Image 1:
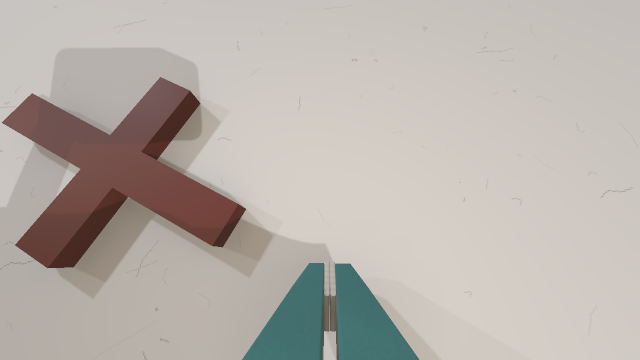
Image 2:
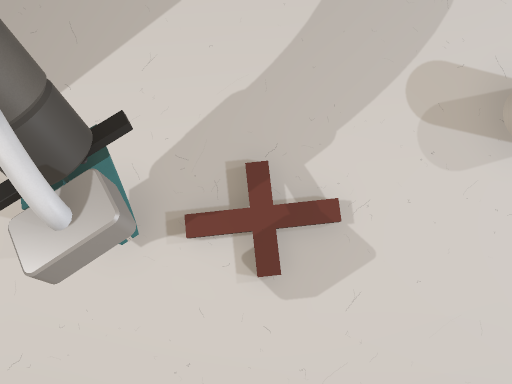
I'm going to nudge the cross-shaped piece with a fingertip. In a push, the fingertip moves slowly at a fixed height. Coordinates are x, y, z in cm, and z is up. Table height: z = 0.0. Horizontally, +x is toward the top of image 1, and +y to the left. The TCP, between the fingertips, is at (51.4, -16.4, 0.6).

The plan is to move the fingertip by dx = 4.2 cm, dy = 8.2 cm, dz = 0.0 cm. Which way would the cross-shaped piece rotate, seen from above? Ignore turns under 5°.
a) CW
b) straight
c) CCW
b

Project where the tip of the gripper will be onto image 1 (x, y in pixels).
(148, 178)

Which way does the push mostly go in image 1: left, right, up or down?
left

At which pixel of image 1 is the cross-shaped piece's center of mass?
(120, 164)

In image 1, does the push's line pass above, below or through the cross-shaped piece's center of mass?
Through it
